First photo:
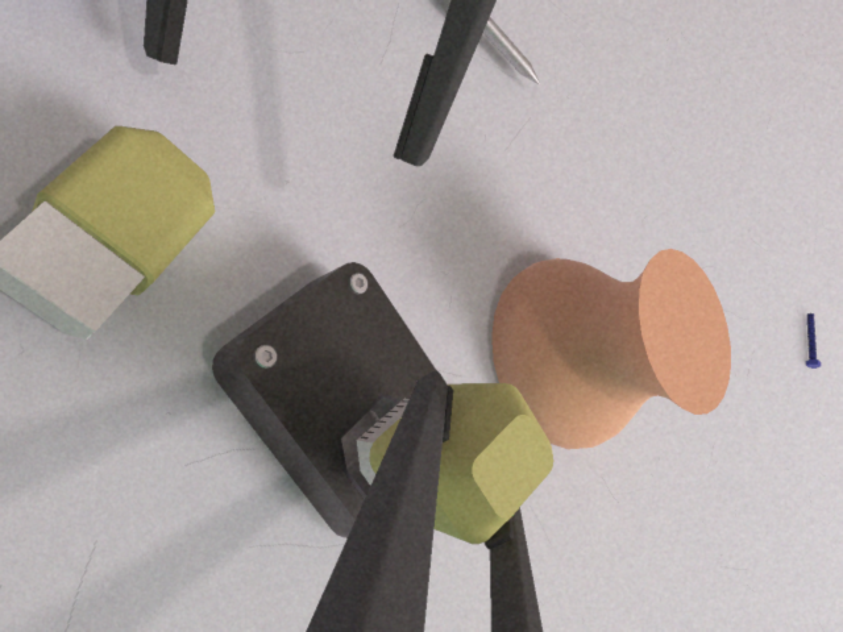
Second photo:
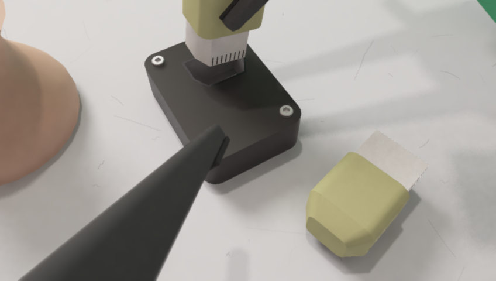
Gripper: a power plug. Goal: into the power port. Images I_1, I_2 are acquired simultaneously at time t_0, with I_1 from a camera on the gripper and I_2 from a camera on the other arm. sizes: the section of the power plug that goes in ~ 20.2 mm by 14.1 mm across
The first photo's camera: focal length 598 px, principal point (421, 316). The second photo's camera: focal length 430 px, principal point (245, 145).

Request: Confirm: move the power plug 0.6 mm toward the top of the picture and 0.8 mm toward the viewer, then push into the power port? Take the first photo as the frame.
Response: No. That move goes the wrong way. Swing the power plug's rear end 5.9° toward the top of the picture and 7.1° away from the viewer, pivoting on its leading end. Shift the power plug 0.6 mm toward the top of the picture and 0.8 mm away from the viewer. Then guide it straight in.
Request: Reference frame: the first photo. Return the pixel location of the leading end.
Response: (397, 444)
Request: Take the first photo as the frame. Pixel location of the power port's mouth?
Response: (381, 442)
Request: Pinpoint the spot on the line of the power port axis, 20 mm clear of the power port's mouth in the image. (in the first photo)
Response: (435, 439)
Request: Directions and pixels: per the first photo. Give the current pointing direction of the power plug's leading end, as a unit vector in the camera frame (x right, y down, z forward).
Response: [-0.50, 0.10, 0.86]
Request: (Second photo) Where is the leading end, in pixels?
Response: (218, 50)
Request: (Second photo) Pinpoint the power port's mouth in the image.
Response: (217, 65)
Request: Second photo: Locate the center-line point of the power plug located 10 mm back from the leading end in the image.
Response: (221, 27)
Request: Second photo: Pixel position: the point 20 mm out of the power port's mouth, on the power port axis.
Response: (214, 24)
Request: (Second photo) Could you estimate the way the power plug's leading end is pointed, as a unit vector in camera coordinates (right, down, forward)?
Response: [-0.13, 0.61, 0.78]
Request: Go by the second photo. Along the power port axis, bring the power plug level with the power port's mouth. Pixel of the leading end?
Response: (219, 64)
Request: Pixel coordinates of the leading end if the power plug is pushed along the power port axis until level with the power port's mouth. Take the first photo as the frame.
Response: (378, 445)
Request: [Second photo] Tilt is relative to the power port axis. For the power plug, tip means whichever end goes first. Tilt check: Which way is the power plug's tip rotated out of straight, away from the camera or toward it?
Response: The tip is rotated 4.0° toward the camera.
